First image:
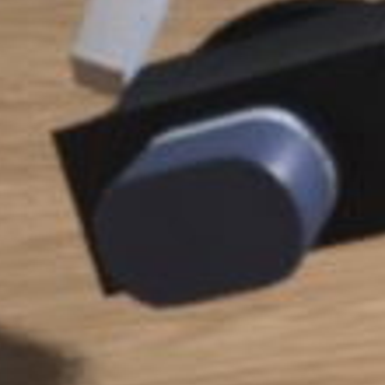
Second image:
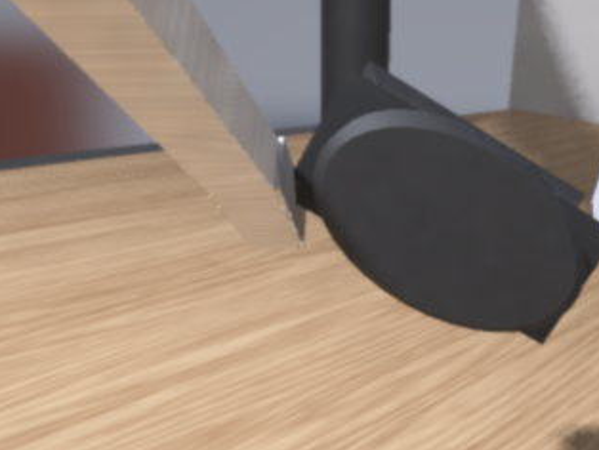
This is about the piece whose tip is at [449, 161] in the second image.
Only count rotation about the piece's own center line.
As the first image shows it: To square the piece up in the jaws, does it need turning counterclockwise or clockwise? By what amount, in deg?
Clockwise, 32°
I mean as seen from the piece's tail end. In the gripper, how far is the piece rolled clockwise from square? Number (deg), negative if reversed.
32
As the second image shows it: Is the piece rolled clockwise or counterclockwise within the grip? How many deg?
Clockwise, 32°
